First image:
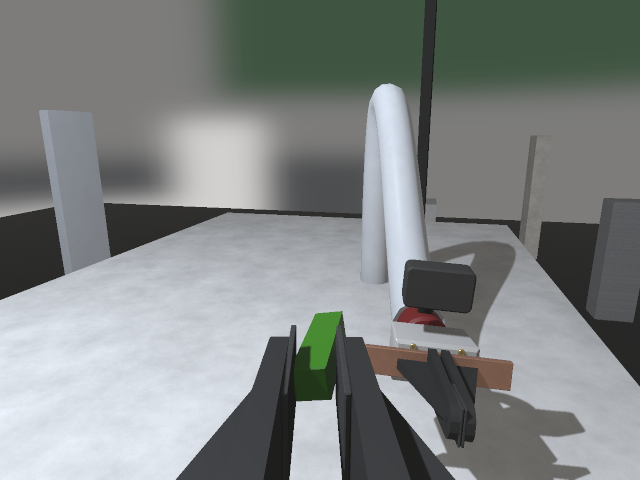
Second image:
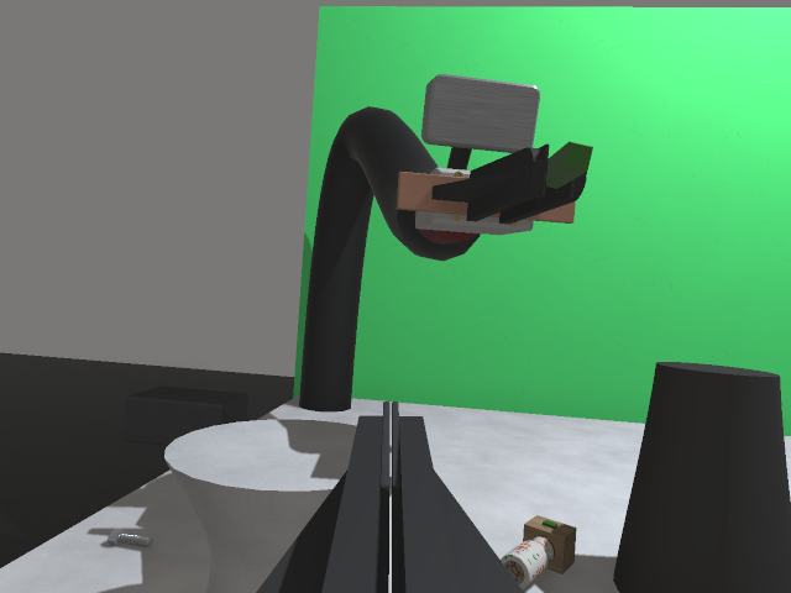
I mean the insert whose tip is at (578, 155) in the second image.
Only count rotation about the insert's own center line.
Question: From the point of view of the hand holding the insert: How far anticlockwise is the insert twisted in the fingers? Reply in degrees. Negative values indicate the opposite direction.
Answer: +9
